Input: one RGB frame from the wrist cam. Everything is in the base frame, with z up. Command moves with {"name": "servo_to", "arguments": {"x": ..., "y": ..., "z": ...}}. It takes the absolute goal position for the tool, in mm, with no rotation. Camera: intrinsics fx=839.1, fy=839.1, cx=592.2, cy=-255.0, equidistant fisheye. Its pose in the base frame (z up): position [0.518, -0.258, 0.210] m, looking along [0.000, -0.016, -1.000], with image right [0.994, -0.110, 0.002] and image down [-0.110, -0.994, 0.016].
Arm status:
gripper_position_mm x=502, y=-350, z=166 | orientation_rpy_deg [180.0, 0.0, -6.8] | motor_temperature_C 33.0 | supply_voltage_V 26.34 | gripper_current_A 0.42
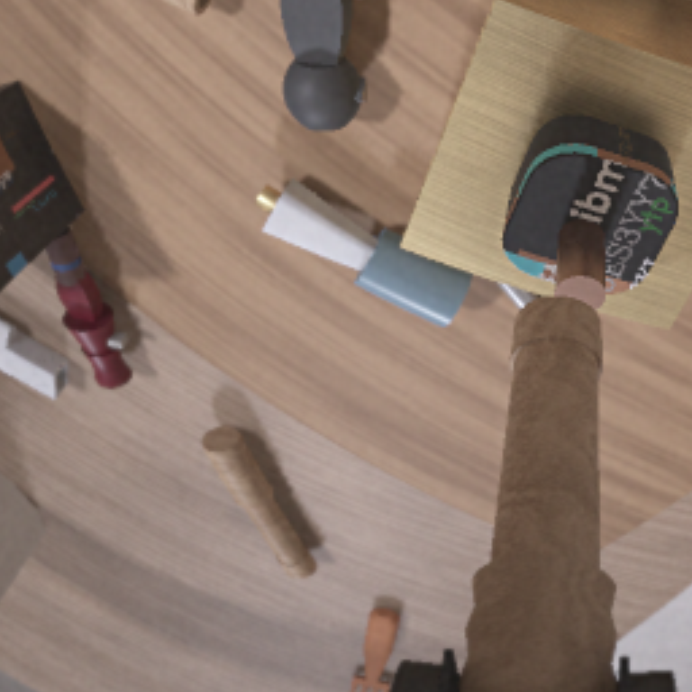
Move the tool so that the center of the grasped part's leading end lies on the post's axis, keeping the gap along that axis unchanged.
{"name": "servo_to", "arguments": {"x": 505, "y": -352, "z": 166}}
